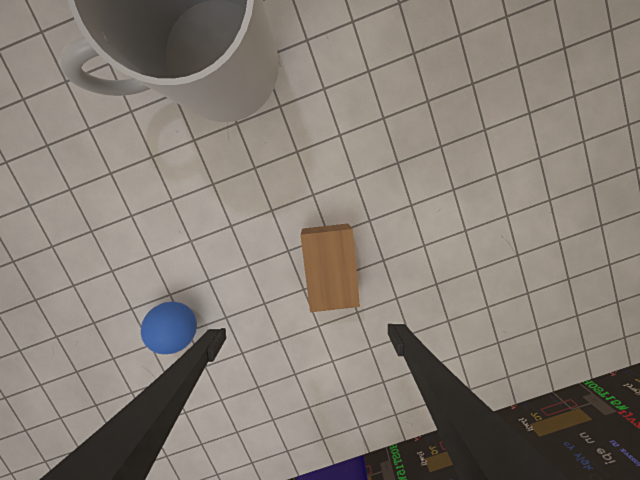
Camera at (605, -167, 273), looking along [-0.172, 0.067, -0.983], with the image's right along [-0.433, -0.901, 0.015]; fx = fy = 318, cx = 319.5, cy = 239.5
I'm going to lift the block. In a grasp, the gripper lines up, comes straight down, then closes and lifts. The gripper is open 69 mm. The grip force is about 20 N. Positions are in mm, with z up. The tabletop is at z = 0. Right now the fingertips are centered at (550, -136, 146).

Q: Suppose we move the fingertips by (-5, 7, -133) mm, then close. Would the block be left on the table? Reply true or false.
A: true

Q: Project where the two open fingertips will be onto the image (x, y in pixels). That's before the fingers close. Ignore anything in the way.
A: (264, 266) and (346, 264)

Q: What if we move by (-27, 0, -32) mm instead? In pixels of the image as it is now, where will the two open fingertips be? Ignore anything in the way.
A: (266, 346) and (393, 343)

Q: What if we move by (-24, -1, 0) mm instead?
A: (253, 377) and (409, 372)

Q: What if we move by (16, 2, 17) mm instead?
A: (187, 322) and (375, 317)

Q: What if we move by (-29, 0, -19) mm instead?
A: (264, 363) and (401, 359)

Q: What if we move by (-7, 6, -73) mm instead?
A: (254, 293) and (359, 290)

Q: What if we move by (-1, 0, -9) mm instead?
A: (233, 325) and (383, 321)

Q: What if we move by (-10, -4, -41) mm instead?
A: (262, 310) and (385, 307)
